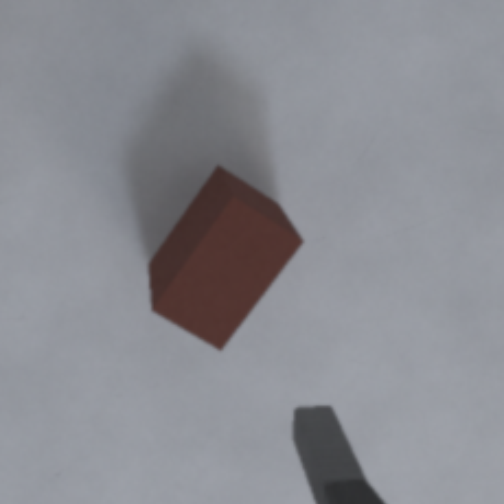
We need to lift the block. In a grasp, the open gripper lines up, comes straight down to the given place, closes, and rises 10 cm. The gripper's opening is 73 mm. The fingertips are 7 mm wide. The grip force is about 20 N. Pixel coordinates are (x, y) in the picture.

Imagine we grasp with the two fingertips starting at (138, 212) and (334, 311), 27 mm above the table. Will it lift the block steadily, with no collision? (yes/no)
yes
